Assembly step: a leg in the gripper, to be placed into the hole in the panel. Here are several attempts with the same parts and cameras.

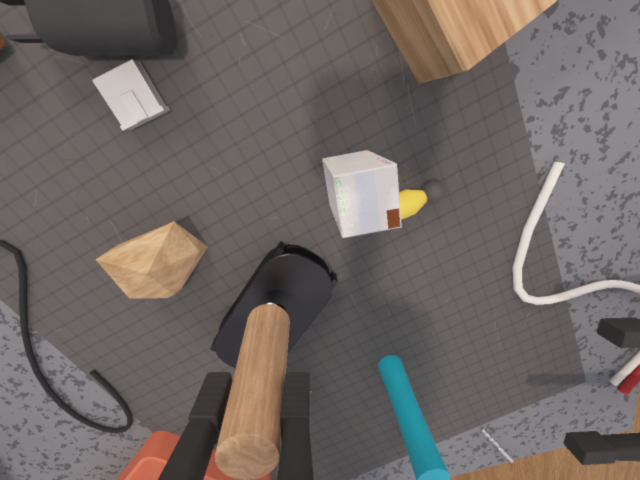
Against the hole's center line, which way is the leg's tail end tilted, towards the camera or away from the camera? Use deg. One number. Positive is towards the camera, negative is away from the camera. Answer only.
+3.5

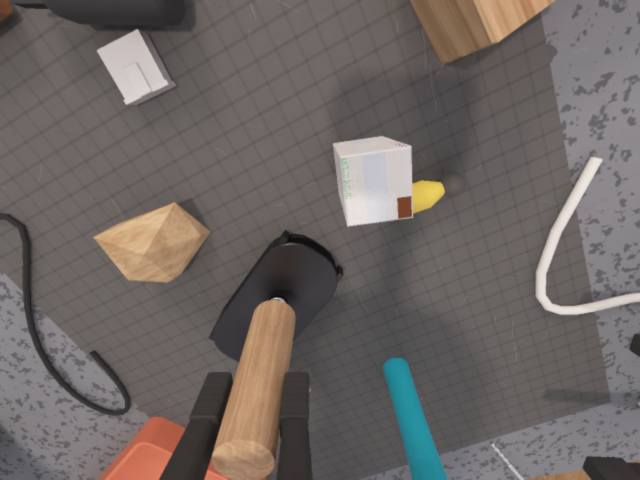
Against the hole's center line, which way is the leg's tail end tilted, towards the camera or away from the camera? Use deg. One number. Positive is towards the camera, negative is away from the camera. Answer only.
+0.4

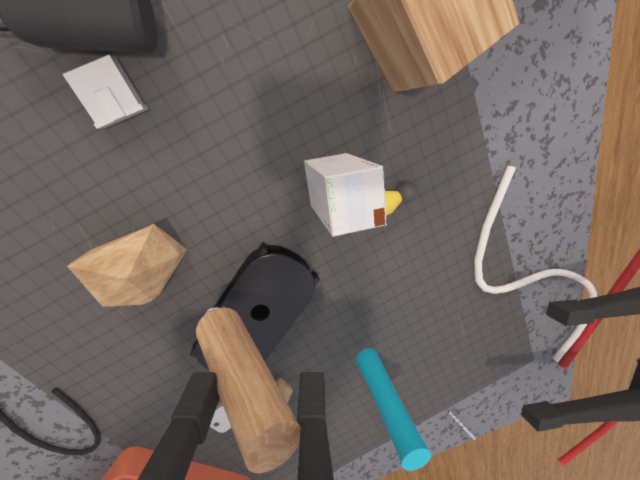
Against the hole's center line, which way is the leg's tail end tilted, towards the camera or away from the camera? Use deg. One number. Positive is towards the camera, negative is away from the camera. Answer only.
+4.2

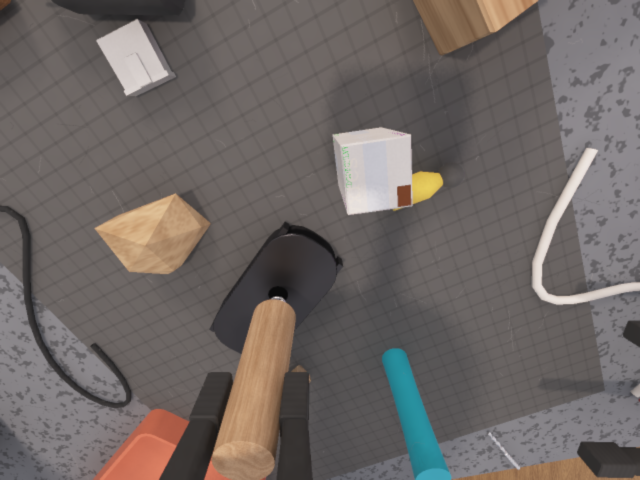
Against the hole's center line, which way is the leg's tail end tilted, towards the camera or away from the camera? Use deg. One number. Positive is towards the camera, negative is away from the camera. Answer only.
+0.2

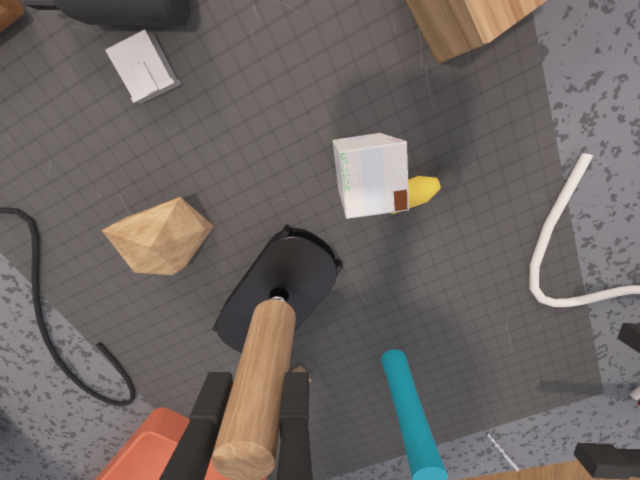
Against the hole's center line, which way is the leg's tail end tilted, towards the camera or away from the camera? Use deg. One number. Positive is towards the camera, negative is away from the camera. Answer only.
0.0

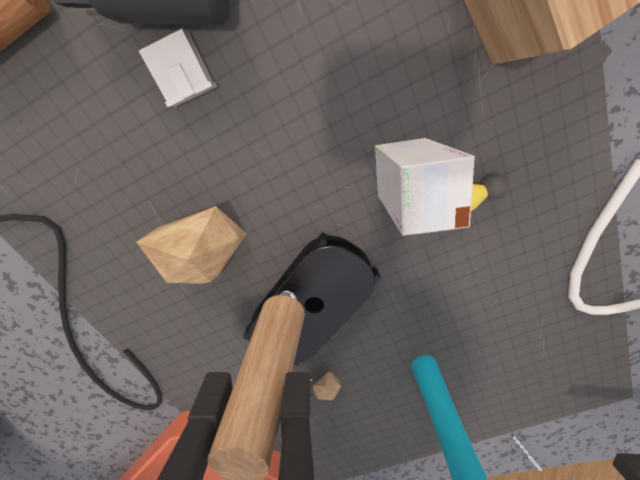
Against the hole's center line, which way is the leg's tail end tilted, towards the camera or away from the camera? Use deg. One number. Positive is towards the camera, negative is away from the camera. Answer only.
-2.4

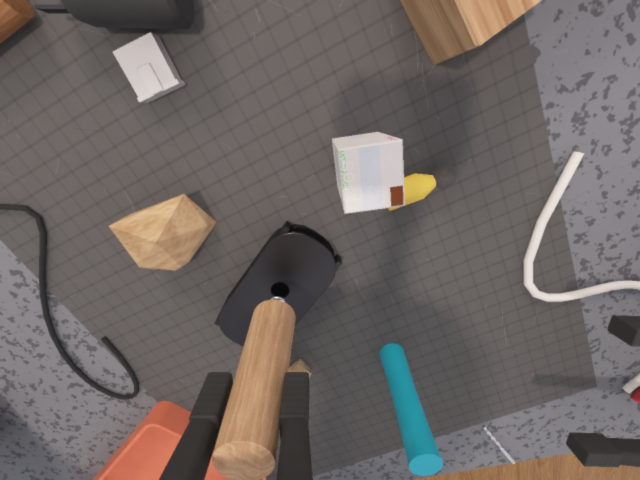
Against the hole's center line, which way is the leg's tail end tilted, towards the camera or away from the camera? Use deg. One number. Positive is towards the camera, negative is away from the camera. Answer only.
+0.1

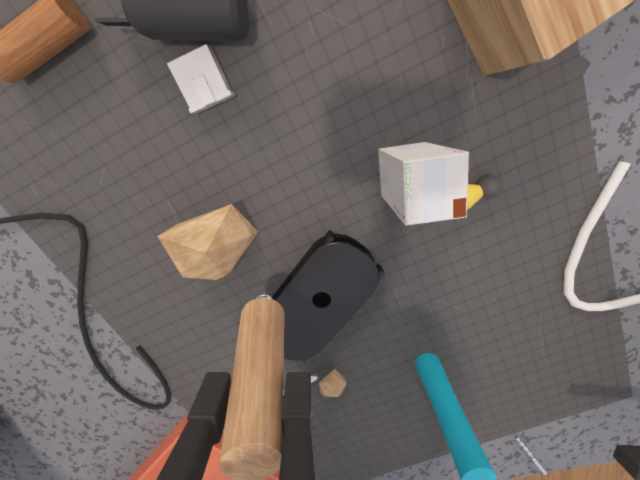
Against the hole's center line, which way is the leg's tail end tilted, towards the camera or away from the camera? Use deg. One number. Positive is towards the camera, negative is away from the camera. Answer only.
-1.7
